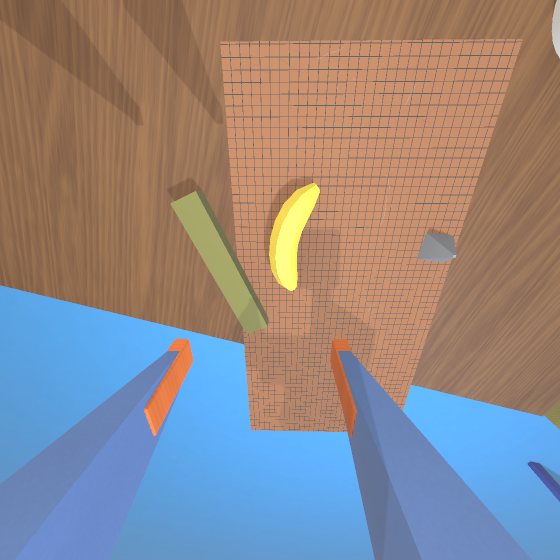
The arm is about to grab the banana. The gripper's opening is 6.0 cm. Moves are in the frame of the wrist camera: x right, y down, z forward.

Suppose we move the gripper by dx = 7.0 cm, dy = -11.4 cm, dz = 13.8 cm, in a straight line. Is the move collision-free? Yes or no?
No

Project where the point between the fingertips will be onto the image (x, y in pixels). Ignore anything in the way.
(339, 200)

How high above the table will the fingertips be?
-0.1 cm
